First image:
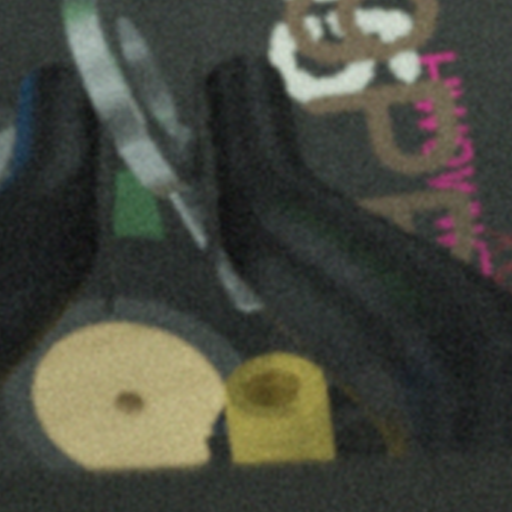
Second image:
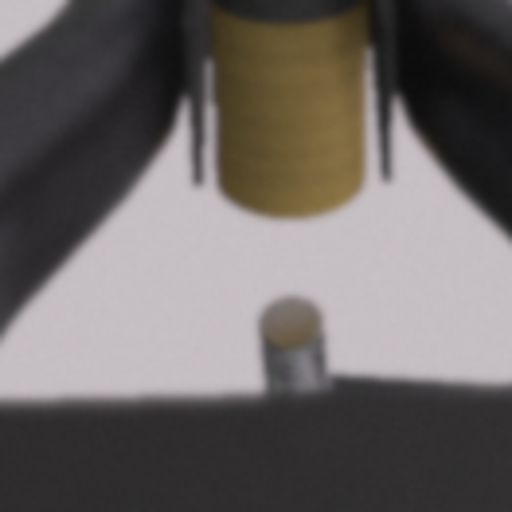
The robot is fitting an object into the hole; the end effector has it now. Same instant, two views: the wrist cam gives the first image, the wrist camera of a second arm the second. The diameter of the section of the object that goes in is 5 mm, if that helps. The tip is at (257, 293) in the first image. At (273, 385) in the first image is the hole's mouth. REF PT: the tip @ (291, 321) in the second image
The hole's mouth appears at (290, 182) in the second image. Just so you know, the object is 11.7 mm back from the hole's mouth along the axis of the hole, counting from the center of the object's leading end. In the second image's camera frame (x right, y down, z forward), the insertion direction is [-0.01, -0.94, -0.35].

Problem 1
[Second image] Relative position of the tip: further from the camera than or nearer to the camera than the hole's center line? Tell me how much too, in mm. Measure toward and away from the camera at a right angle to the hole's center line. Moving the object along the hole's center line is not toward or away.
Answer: 0.3 mm further

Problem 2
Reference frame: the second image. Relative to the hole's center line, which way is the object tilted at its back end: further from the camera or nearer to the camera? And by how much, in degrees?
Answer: 18.2 degrees further

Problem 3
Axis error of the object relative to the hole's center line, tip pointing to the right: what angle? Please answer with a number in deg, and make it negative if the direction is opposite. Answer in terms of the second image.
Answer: -2.7
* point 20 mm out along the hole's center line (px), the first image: (250, 223)
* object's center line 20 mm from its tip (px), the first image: (166, 138)
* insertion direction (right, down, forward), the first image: [0.15, 0.89, 0.44]
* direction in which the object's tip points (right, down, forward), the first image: [0.45, 0.79, 0.41]
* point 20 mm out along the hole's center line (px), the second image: (293, 420)
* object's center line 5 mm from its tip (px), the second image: (294, 363)
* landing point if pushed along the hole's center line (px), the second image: (289, 179)
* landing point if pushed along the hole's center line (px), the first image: (270, 385)

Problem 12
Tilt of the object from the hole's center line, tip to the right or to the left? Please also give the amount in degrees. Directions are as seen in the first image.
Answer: 18.3 degrees right

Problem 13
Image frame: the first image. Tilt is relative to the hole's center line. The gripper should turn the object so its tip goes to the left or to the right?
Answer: So the tip goes to the left.
